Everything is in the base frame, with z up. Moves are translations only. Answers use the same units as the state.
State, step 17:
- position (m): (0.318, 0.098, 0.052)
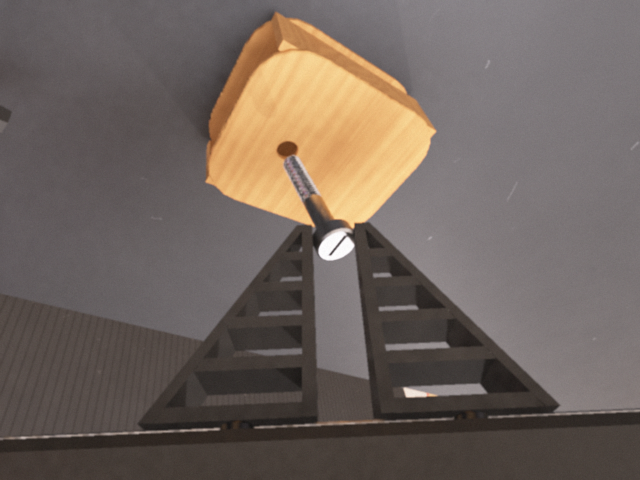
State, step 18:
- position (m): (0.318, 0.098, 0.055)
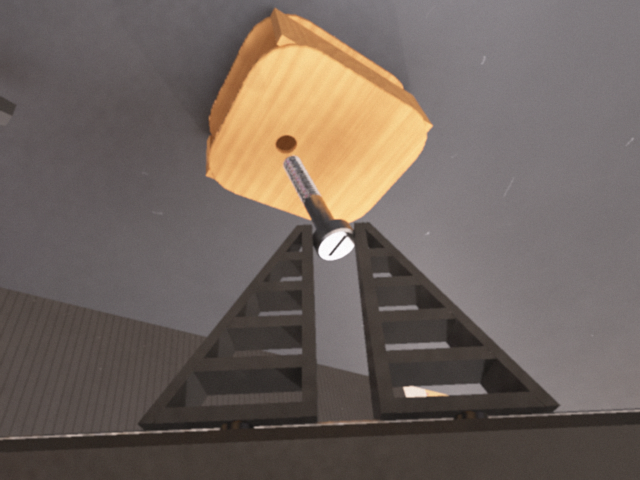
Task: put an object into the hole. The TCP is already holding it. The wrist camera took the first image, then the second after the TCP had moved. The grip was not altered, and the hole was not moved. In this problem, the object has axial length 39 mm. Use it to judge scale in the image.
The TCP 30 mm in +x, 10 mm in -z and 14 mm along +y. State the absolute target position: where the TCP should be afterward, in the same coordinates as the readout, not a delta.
(0.348, 0.112, 0.045)
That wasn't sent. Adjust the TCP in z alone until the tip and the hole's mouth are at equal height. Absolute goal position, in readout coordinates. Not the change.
(0.318, 0.098, 0.044)
